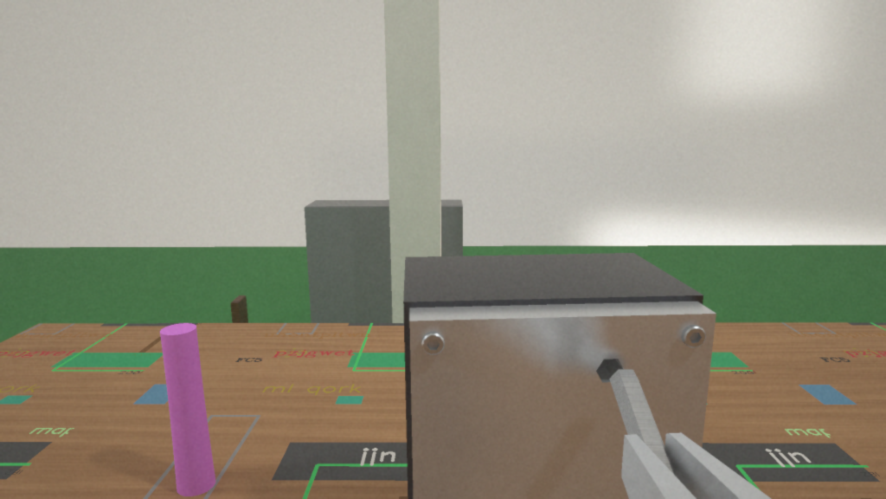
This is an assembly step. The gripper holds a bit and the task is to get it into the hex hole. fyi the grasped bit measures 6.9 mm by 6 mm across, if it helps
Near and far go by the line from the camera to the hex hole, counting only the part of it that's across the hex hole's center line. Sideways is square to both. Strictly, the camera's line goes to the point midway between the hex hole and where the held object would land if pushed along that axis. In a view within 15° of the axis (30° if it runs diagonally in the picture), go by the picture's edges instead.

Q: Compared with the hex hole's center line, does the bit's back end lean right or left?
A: Left
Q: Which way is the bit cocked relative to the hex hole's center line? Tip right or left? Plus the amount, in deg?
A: Right, 14°
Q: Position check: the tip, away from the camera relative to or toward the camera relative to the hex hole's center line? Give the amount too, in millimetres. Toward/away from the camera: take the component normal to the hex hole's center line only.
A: Away, 1.5 mm
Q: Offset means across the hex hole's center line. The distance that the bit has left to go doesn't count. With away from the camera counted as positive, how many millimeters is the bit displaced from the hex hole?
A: 1.5 mm
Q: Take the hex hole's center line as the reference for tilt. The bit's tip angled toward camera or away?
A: toward
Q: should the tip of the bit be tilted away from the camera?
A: yes
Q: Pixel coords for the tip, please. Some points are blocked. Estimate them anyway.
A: x=623, y=377
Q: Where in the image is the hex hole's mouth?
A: x=610, y=370
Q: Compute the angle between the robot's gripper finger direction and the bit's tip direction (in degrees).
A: 17°
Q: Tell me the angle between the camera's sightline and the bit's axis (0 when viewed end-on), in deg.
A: 44°
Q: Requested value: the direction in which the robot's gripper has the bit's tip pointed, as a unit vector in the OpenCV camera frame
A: [0.03, -0.49, 0.87]
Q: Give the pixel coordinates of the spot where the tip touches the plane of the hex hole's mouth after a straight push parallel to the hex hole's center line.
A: x=618, y=371
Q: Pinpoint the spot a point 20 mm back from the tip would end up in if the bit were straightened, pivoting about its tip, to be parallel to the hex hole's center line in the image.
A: x=658, y=420
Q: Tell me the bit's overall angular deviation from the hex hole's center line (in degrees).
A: 17°
